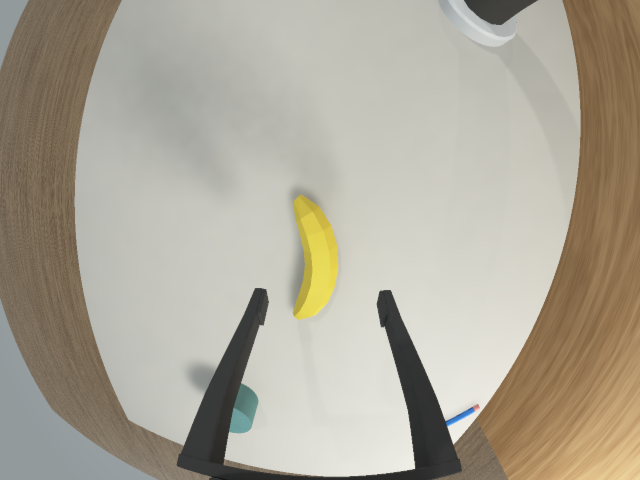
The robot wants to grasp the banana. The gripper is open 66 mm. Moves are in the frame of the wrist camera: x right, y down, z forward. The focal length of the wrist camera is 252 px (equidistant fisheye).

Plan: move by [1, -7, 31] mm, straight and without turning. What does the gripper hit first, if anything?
Nothing

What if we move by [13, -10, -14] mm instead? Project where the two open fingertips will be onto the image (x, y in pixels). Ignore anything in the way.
[286, 283] and [406, 283]
